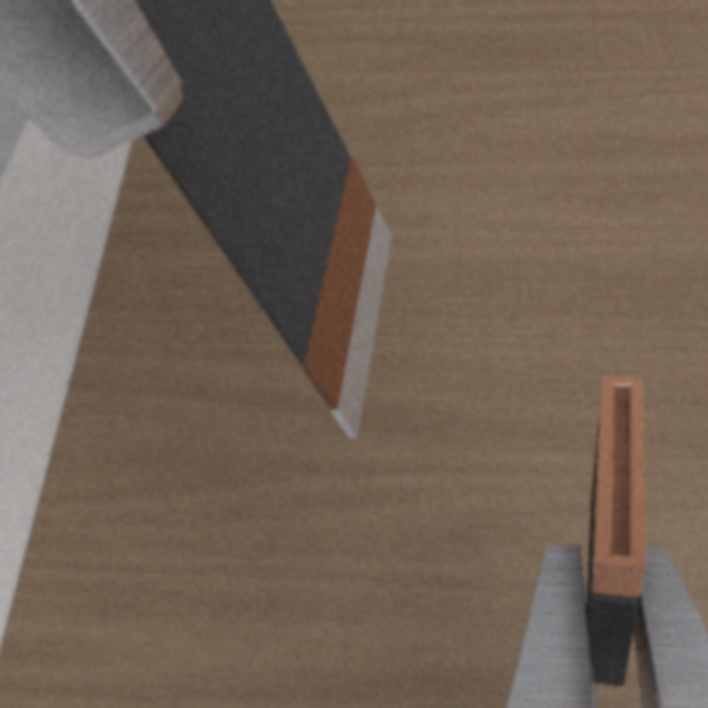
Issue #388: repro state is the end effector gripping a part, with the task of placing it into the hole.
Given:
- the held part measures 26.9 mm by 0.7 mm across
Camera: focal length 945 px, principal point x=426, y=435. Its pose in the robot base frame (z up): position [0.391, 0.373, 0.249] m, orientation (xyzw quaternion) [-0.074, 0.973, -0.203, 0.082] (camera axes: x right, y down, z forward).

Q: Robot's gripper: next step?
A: Tilt the part's back end 17.4° right and 8.4° away from the camera, pivoting on its tip. Turn it 2.1° clockwise, as seen from its back end. Shift the part 26 mm right and 8 mm away from the camera. Then push it straight in.
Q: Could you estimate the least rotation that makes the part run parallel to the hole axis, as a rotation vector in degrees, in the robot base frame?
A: [11, -15, -6]
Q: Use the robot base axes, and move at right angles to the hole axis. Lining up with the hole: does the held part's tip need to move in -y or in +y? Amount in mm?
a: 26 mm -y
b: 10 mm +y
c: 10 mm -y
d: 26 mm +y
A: c
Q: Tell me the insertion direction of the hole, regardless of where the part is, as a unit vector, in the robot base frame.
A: [0.00, 0.39, -0.92]
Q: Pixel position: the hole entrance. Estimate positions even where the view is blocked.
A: x=621, y=461
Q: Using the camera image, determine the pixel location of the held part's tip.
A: x=372, y=327
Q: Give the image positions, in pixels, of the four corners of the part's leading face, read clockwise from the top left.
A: x=385, y=238, x=391, y=237, x=358, y=433, x=350, y=434
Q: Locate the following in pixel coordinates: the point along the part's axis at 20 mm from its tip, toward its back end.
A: x=274, y=158
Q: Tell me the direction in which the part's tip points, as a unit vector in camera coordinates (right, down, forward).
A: [0.35, 0.60, 0.72]
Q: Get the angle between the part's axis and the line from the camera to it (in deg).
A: 51.4
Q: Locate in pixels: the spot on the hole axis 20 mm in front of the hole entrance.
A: x=639, y=323
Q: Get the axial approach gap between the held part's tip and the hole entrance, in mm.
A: 25
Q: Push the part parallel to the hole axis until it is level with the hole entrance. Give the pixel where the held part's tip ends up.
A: x=391, y=505
